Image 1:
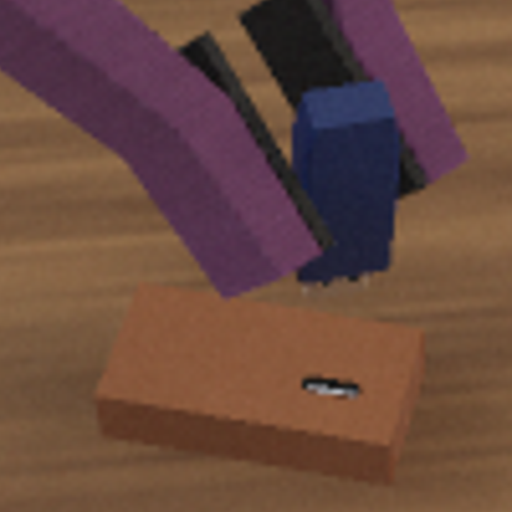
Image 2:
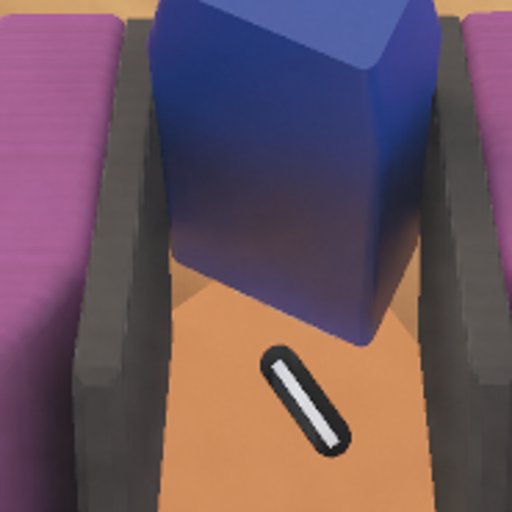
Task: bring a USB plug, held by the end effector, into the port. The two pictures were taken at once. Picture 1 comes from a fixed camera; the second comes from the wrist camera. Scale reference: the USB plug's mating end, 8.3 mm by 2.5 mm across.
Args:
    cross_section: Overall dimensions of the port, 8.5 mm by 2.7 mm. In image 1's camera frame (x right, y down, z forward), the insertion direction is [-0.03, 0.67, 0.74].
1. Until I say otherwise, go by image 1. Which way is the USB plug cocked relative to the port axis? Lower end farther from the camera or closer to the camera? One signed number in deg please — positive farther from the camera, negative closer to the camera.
5

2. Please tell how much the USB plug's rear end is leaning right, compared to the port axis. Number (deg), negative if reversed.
4

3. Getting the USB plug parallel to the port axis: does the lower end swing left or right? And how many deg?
4° right

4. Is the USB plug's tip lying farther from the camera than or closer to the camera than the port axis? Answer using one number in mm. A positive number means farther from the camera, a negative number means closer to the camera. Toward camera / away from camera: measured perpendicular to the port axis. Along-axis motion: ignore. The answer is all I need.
-0.5

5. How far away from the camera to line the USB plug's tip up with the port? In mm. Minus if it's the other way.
0.5

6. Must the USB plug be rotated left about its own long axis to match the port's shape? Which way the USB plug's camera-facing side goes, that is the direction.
Yes

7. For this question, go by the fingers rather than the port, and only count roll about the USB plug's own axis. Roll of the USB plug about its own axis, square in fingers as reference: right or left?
Left

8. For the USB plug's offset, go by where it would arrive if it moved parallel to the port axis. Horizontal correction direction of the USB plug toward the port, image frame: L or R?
L
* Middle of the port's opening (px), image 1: (331, 386)
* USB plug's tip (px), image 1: (336, 289)
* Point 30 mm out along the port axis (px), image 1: (324, 238)
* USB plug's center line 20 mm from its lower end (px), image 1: (342, 195)
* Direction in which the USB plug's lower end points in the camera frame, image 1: [-0.11, 0.61, 0.79]
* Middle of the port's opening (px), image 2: (305, 400)
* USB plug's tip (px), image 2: (294, 298)
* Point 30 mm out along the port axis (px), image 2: (307, 272)
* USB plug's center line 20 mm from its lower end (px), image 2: (294, 149)
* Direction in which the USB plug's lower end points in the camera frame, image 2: [0.02, 0.60, 0.80]
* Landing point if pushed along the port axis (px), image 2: (294, 382)
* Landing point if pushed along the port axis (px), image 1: (340, 389)

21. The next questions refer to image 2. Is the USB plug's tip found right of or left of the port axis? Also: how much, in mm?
0.7 mm left

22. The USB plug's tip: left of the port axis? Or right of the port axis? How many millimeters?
0.7 mm left
